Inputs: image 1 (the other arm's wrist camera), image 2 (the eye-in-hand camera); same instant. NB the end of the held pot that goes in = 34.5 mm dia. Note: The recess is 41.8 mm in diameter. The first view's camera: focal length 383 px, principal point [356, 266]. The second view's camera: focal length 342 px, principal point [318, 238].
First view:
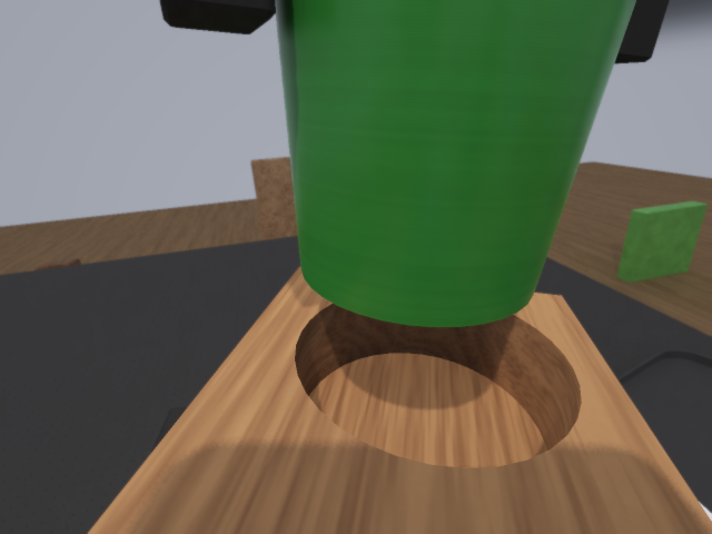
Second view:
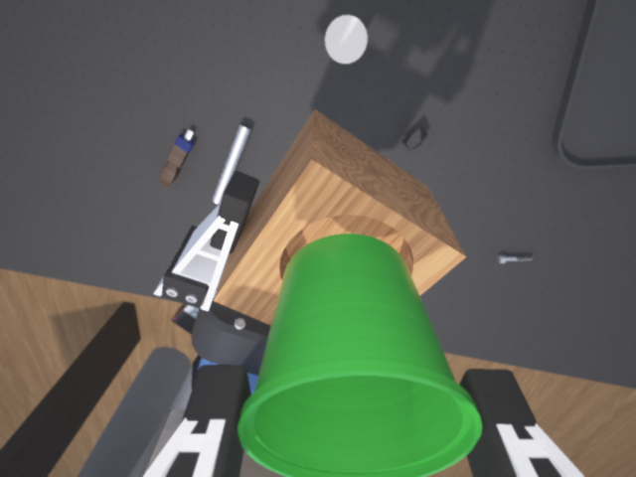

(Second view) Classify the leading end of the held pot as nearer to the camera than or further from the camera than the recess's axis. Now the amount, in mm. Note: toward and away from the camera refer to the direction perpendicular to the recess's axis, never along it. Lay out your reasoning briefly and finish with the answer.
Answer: The second view: leading end at [345, 284], recess at [346, 271]
The first view: leading end at [413, 266], recess at [430, 349]
Let g be the gap along the axis, d the offset away from the second view's camera, and s the offset to the right in the second view
s ≈ -0.3 mm
In the second view it looks 3.6 mm out along the axis: 0.66 g + 0.75 d = 3.6
In the first view it looks 12.0 mm out along the axis: 0.82 g - 0.41 d + 0.4 s = 12.0
Solving: g = 11.9 mm, d = -5.7 mm
Answer: Nearer, 5.7 mm
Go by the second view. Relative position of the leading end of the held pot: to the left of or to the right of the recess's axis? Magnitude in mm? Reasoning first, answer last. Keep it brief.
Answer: Leading end at [345, 284], recess at [346, 271]
Gap along the axis ≈ 11.9 mm
Pushed straight in, it lands at [343, 257]
Its miss has a component of 1.1 px to the left
Scale that way ≈ 3.25 px/mm
Offset = 1.1 / 3.25 = 0.3 mm
Answer: Left, 0.3 mm
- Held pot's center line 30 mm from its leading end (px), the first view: [438, 42]
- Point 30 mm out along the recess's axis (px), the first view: [459, 149]
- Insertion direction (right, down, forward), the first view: [-0.04, 0.91, 0.41]
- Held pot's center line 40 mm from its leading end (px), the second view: [357, 438]
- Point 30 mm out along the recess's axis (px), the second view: [352, 353]
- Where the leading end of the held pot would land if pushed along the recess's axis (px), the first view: [406, 331]
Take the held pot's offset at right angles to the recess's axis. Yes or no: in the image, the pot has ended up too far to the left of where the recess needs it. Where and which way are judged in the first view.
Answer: Yes
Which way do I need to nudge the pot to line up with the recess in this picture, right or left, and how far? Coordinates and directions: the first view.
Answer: Right, 4.1 mm
